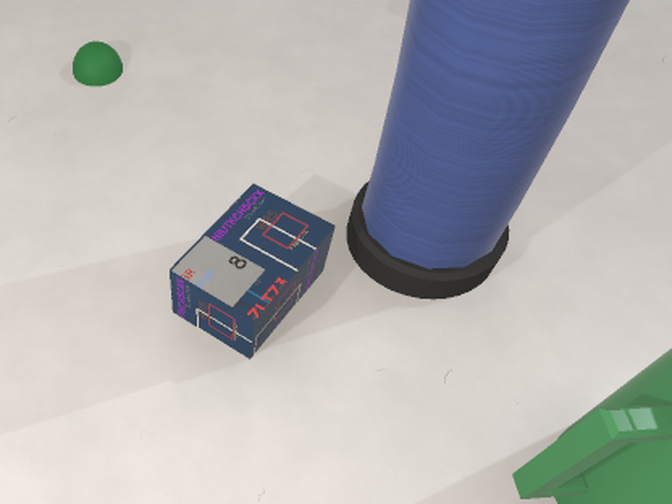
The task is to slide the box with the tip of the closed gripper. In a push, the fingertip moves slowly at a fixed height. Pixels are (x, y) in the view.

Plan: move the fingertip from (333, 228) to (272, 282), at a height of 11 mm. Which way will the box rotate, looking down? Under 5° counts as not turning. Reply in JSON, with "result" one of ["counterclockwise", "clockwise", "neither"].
{"result": "clockwise"}
